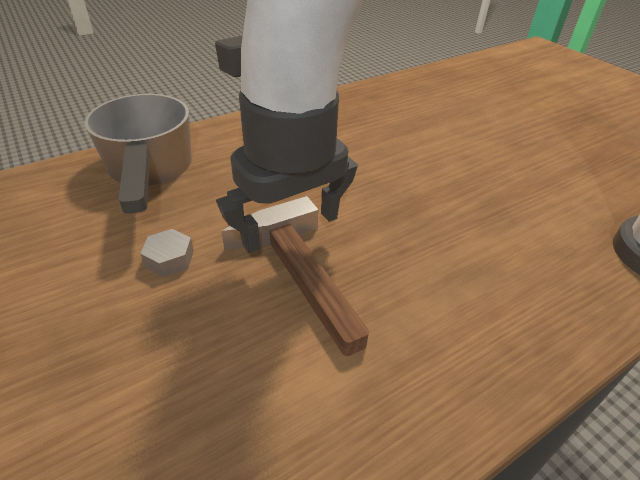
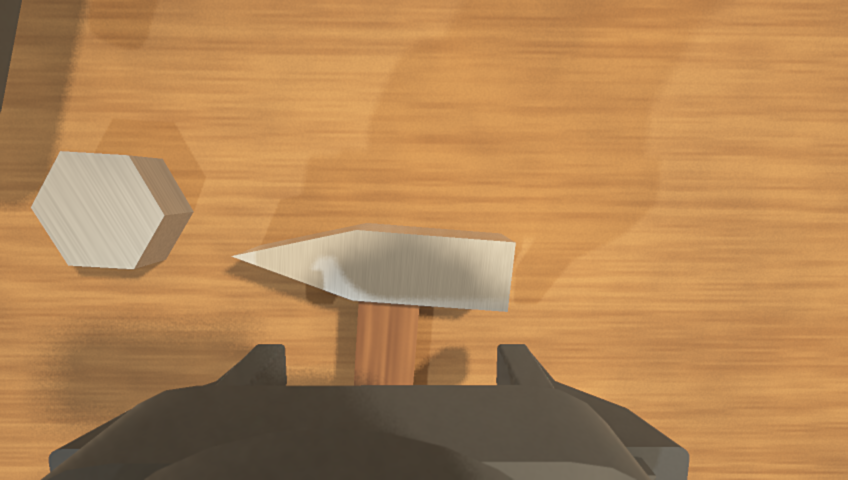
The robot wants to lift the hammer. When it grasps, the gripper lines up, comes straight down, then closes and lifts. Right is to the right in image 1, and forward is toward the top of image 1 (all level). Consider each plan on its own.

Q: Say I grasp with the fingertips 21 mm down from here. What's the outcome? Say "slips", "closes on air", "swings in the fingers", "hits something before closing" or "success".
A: success

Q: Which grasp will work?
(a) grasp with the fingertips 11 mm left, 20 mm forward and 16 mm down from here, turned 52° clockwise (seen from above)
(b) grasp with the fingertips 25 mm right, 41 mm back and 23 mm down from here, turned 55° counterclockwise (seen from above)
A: (a)

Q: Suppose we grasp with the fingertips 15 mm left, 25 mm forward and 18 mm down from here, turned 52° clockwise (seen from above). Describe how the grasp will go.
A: It's held firmly, and lifts cleanly.

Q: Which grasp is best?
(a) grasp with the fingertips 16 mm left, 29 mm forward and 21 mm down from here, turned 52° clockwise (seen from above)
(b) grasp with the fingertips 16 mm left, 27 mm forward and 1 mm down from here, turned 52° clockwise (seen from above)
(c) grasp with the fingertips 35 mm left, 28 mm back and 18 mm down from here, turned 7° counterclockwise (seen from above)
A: (a)

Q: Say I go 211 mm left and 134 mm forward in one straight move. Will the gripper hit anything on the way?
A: Yes.
